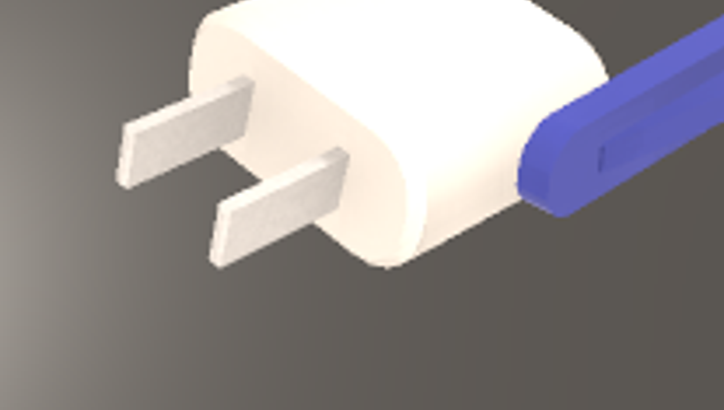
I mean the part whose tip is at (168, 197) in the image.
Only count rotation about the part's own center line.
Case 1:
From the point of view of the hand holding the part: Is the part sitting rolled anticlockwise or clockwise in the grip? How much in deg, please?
9° anticlockwise
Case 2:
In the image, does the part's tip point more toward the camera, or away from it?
toward
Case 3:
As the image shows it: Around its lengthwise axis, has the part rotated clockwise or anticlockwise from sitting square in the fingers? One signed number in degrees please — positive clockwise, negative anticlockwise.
+9
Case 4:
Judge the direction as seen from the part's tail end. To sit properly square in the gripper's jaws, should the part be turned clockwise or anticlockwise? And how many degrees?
9° clockwise
